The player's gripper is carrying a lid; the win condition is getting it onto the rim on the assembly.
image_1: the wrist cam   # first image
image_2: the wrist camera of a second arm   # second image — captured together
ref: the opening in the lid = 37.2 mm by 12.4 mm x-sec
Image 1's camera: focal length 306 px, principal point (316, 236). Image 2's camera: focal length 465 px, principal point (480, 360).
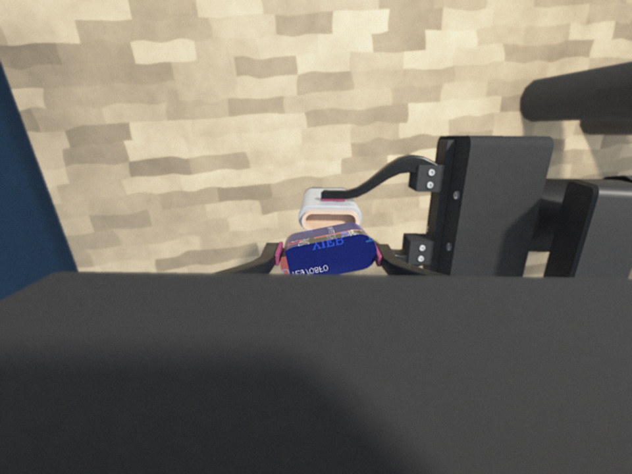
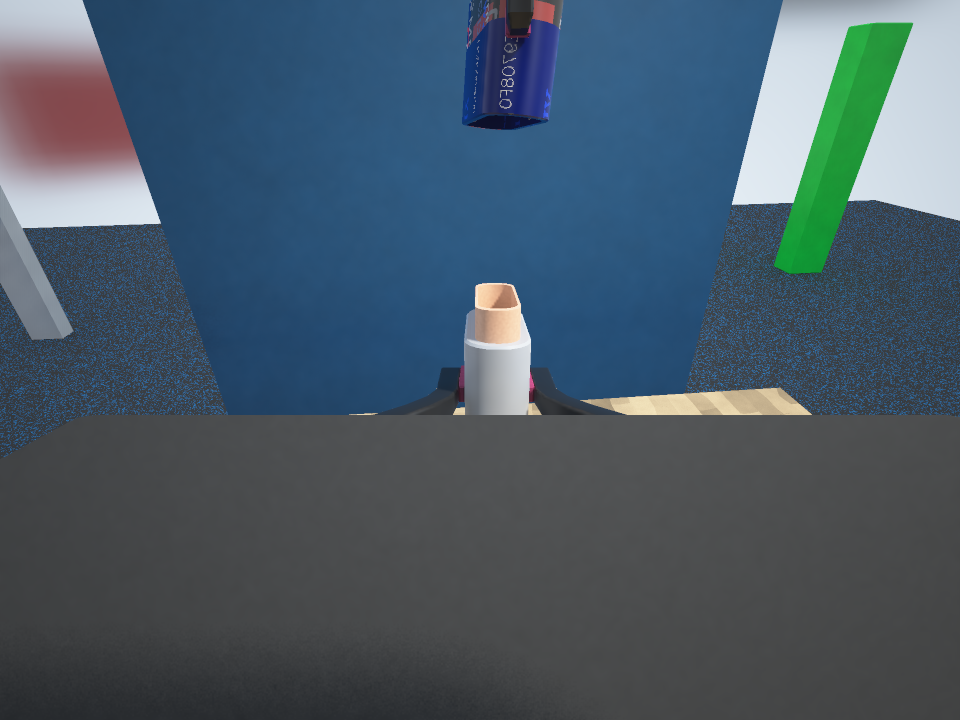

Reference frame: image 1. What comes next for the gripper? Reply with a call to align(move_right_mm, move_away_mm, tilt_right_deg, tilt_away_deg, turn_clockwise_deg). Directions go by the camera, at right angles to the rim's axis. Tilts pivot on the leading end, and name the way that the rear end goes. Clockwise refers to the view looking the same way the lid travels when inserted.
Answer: align(4.5, 1.3, -3, 4, 11)
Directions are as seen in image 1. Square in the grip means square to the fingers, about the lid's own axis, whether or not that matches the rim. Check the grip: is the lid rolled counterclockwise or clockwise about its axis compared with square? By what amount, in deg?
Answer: Counterclockwise, 11.5°
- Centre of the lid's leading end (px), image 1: (324, 242)
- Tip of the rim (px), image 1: (330, 221)
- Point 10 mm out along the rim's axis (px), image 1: (331, 226)
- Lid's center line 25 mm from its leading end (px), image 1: (328, 257)
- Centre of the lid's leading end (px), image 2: (500, 123)
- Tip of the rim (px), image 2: (496, 294)
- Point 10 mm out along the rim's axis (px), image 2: (496, 257)
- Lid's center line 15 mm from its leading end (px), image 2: (507, 52)
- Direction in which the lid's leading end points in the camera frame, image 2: [-0.08, 0.92, 0.38]
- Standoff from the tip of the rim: 42.3 mm
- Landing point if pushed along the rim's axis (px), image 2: (498, 291)
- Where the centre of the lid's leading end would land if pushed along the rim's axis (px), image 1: (323, 220)
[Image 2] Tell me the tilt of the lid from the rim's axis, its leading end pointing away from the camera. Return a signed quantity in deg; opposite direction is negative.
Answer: 2.4
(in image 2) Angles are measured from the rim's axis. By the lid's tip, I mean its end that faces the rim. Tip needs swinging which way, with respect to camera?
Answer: Toward the camera.
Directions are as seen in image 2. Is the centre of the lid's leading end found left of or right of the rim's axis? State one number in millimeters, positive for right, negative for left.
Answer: 0.6
